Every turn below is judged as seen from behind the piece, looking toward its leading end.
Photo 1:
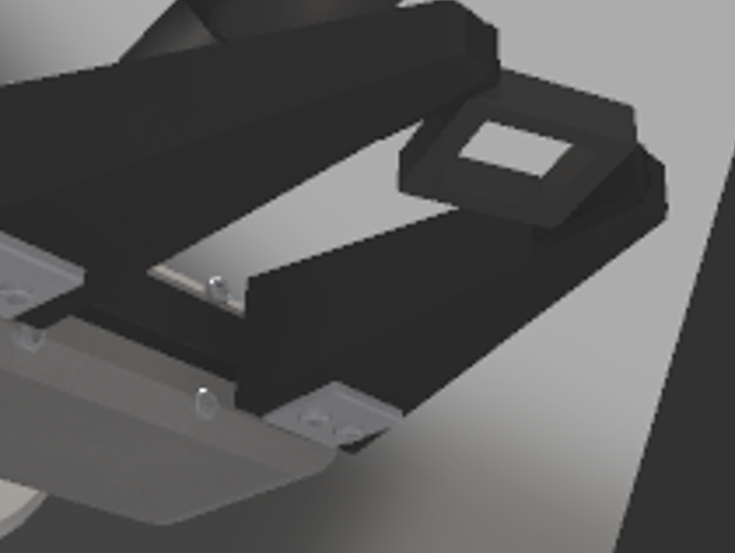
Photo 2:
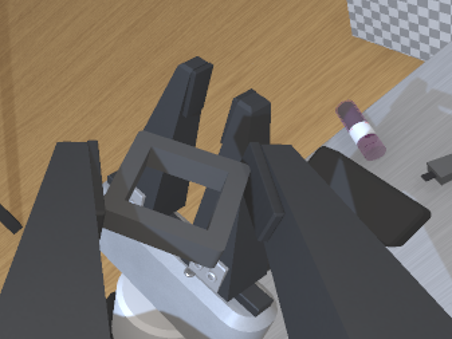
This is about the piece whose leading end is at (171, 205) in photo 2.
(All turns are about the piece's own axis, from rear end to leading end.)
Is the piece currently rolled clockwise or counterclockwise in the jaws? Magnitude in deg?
clockwise, 26°

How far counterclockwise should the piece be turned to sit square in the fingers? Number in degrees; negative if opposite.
26
